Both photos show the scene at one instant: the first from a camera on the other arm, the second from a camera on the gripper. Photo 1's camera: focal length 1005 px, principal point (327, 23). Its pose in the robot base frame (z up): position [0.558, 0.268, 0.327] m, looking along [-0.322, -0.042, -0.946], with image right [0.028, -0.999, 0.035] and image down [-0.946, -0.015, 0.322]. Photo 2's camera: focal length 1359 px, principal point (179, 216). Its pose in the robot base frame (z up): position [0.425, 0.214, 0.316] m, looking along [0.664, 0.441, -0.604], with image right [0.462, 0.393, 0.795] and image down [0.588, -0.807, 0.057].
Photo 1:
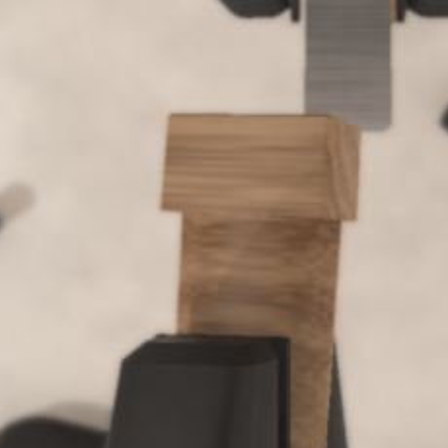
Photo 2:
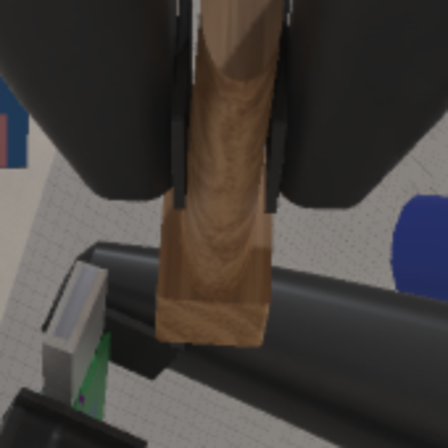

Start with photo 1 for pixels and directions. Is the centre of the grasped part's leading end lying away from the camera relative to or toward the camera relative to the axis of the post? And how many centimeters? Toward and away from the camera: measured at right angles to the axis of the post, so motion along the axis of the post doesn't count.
1.10 cm toward

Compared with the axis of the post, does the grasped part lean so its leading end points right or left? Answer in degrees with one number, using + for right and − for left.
3

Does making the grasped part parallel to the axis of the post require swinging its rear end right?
yes

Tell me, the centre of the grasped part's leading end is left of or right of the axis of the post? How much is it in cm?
0.83 cm left

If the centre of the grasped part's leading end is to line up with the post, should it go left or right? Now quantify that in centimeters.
0.83 cm right

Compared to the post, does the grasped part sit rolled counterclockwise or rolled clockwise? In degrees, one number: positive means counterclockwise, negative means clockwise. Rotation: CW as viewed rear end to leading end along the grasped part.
16

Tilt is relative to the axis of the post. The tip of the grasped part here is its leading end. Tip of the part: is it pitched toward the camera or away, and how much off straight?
Toward, 4°

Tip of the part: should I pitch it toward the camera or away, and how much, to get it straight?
Away, 4°

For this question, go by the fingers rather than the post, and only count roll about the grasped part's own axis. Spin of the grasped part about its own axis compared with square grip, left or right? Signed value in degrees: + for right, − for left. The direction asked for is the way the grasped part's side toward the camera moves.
0
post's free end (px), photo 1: (348, 132)
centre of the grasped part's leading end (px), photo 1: (266, 120)
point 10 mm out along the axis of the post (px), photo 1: (348, 227)
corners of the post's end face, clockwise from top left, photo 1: (311, 131), (385, 131), (384, 133), (312, 133)
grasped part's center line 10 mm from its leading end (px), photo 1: (259, 226)
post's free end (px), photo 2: (75, 302)
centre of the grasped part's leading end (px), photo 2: (211, 269)
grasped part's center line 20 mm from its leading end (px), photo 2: (224, 158)
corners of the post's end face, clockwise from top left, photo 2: (82, 266), (97, 271), (68, 340), (52, 335)
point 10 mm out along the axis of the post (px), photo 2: (76, 259)
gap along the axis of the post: 0.08 cm
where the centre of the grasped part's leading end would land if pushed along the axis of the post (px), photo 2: (210, 273)
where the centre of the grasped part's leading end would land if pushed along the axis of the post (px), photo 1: (266, 112)
